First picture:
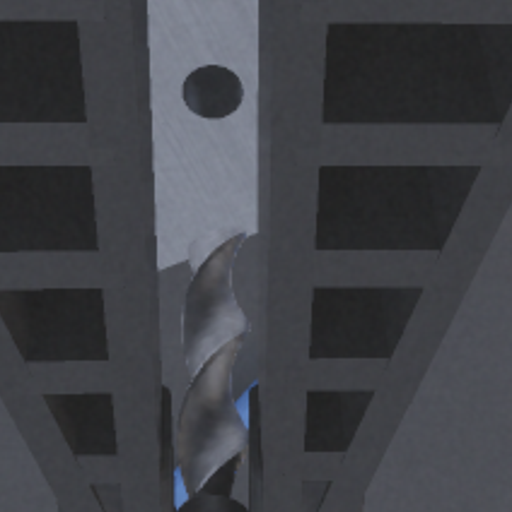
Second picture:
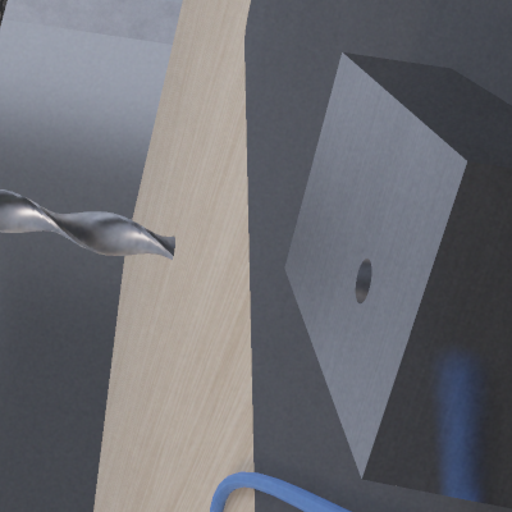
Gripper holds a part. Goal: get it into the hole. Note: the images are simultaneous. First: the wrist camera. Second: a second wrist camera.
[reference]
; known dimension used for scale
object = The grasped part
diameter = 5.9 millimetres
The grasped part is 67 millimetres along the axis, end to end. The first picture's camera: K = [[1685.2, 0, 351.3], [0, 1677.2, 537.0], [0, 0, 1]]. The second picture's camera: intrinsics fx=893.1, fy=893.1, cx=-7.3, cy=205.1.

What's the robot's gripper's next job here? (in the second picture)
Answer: Swing the part's back end 2° down in the image, pivoting on its leading end. Then slide it straight in.
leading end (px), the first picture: (216, 242)
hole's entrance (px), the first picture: (212, 92)
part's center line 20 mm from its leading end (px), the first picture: (214, 379)
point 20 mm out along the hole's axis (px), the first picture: (215, 206)
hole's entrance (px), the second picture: (363, 281)
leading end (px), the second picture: (173, 248)
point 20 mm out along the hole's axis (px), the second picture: (214, 255)
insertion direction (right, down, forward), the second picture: [0.98, 0.17, -0.10]
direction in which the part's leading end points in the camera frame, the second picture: [0.97, 0.21, -0.09]
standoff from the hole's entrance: 25.6 mm
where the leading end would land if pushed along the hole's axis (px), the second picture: (363, 281)
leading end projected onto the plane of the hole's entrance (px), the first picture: (213, 92)
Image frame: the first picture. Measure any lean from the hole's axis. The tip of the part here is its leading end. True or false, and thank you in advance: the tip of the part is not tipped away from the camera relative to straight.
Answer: False
